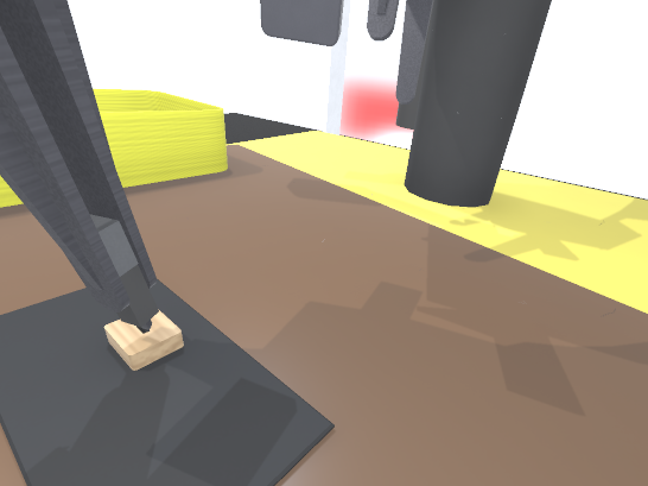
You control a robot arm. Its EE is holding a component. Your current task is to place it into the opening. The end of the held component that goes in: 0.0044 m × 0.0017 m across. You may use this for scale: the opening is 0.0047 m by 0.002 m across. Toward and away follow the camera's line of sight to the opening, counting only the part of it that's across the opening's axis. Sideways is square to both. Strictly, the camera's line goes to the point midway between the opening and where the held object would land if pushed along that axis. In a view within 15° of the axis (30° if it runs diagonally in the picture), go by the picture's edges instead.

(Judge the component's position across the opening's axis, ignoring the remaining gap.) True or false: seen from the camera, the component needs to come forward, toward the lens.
False

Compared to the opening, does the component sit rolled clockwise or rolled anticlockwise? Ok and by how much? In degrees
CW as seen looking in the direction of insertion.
Unclear from this view: probably between 3 deg anticlockwise and 35 deg anticlockwise. A closer look or another angle would help.

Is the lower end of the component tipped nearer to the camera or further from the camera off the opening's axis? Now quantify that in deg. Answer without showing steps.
2 deg further

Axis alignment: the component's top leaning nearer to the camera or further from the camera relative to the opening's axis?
nearer

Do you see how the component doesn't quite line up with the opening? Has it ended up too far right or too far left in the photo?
It's ended up too far right.

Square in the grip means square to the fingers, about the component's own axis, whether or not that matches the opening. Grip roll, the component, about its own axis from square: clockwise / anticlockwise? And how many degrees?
Hard to tell from this view: probably between 4 deg clockwise and 28 deg anticlockwise. I'd look again from closer, or from another side.

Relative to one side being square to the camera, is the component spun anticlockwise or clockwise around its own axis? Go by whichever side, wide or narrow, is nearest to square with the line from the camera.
anticlockwise

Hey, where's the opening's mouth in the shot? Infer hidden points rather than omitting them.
(143, 328)

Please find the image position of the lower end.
(146, 328)

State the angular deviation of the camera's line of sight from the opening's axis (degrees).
53

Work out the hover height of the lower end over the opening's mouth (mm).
2.5

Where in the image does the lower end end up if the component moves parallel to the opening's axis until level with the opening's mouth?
(148, 334)

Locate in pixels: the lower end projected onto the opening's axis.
(141, 322)
